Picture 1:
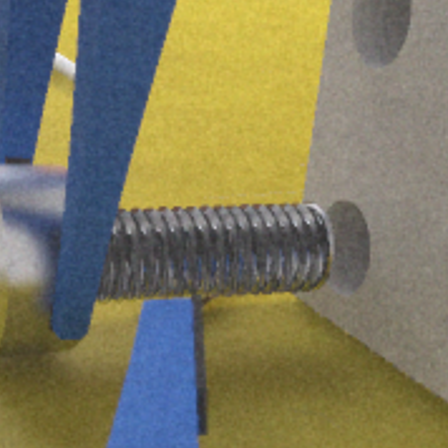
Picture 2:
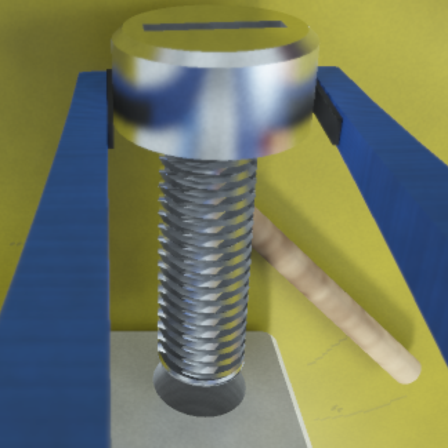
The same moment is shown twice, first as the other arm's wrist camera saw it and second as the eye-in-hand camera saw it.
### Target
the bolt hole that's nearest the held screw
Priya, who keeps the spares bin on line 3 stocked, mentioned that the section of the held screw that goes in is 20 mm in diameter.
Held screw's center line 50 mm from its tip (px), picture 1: (103, 256)
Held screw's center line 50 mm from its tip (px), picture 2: (207, 162)
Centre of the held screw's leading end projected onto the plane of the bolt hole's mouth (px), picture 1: (343, 245)
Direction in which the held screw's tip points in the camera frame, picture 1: [0.93, -0.08, 0.36]
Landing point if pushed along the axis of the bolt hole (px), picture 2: (199, 383)
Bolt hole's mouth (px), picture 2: (198, 381)
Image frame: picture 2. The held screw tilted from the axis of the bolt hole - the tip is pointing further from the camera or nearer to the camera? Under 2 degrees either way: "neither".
neither
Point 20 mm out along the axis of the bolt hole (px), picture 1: (264, 251)
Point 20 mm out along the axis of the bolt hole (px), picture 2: (201, 312)
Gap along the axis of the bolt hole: 7.7 mm
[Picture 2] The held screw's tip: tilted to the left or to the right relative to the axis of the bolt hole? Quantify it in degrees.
0 degrees
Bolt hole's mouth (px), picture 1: (343, 247)
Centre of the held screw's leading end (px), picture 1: (313, 246)
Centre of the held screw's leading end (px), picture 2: (200, 357)
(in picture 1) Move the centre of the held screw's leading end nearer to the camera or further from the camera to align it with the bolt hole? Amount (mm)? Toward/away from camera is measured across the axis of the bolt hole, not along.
Further, 0.2 mm
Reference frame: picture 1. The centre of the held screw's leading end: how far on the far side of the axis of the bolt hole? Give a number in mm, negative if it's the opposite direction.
-0.2
